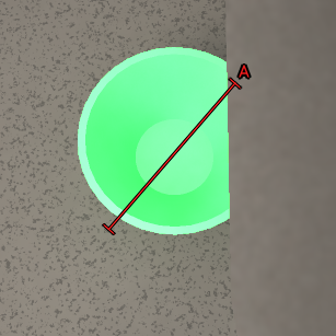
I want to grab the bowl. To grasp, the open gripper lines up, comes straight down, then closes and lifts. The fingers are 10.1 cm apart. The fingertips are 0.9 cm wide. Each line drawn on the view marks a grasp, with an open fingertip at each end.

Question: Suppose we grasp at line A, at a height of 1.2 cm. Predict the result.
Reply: It's held firmly, and lifts cleanly.
